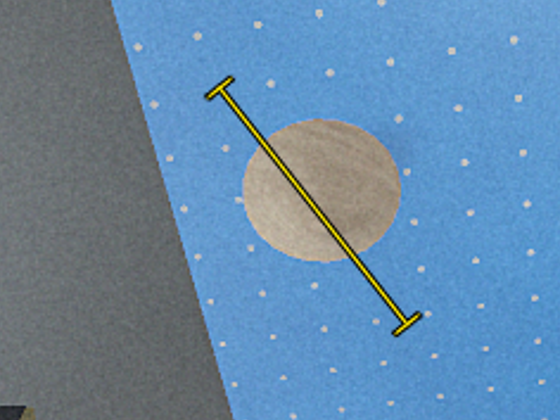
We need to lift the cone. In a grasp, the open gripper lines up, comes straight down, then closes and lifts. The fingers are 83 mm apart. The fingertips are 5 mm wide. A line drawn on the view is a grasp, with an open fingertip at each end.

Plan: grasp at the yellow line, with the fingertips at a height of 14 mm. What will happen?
It slips out of the fingers as they lift.
